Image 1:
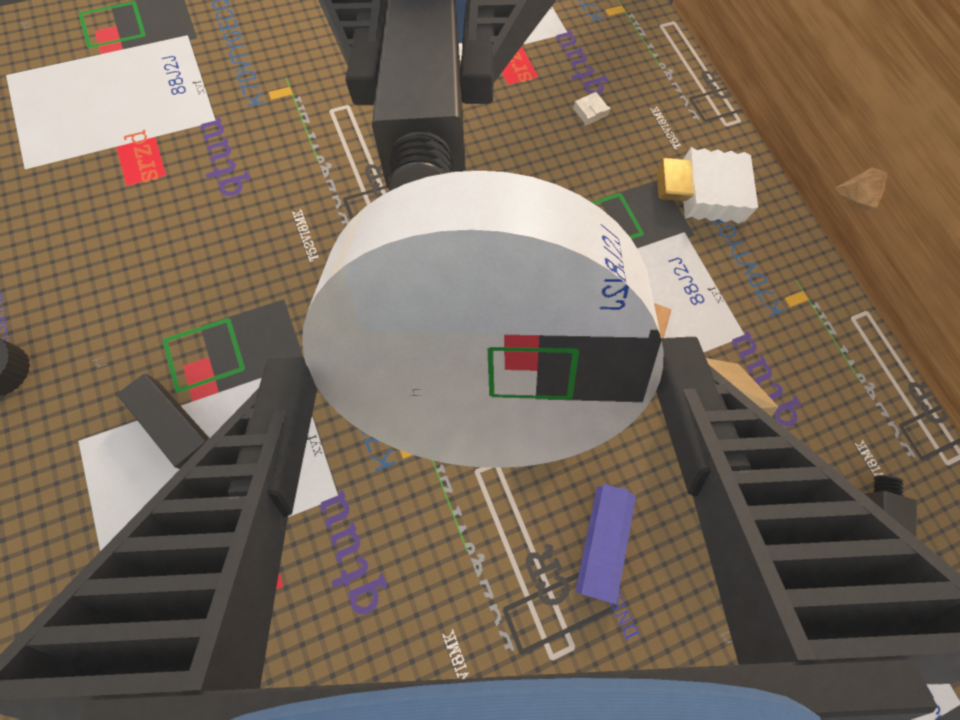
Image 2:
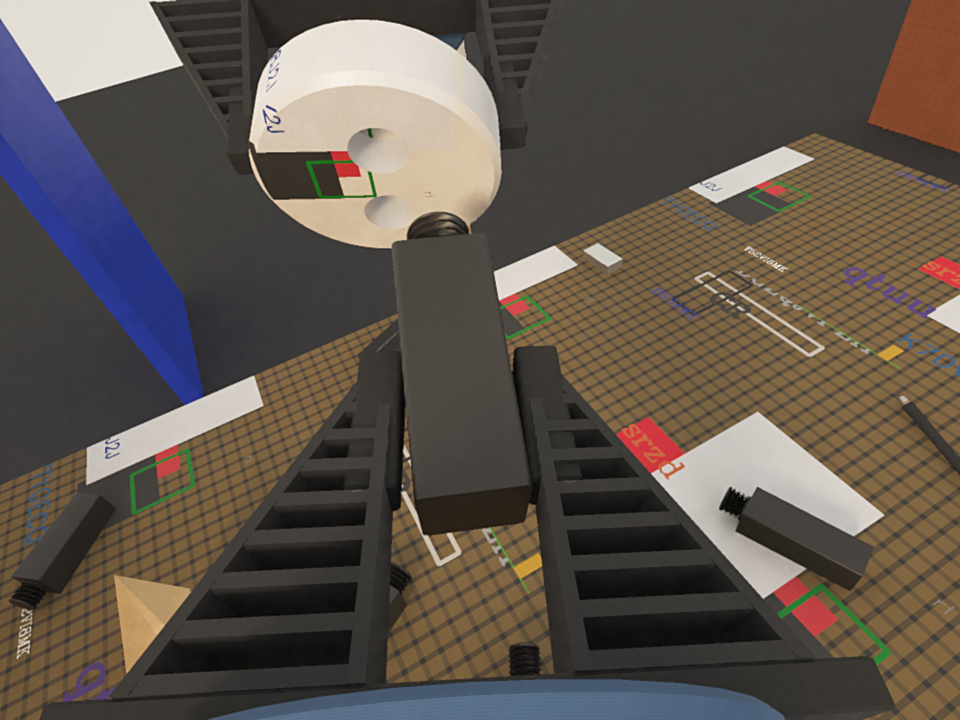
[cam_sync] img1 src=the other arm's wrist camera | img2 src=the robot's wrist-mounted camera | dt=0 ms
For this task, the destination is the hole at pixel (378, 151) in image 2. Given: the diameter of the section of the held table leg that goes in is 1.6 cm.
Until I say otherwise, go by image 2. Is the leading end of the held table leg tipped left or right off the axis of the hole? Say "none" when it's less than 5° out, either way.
none
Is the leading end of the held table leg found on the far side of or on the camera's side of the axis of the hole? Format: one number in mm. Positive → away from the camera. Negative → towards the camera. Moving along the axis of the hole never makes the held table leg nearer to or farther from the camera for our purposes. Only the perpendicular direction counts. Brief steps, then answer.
Image 2: leading end at (437, 234), hole at (378, 151)
Image 1: leading end at (420, 190), hole at (476, 268)
Let g be the gap along the axis, d the offset away from image 2's camera, and s the offset to the right in image 2
s ≈ 15.3 mm
In image 2 it looks 17.8 mm out along the axis: 0.73 g + 0.68 d - 0.04 s = 17.8
In image 1 it looks 17.0 mm out along the axis: 0.64 g - 0.75 d - 0.18 s = 17.0
Solving: g = 27.7 mm, d = -2.7 mm
=> -2.7
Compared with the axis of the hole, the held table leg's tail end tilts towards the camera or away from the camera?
Towards
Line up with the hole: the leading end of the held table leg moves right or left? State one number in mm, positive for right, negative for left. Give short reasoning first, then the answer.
Leading end at (437, 234), hole at (378, 151)
Gap along the axis ≈ 27.9 mm
Pushed straight in, it lands at (436, 148)
Its miss has a component of 57.6 px right
Scale that way ≈ 3.77 px/mm
Offset = 57.6 / 3.77 = 15.3 mm
=> -15.3
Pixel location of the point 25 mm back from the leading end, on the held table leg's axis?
(447, 312)
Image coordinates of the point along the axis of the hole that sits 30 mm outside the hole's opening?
(375, 245)
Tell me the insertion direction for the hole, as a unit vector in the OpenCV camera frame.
[-0.04, -0.92, 0.39]
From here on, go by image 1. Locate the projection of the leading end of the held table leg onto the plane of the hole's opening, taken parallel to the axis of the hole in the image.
(402, 263)
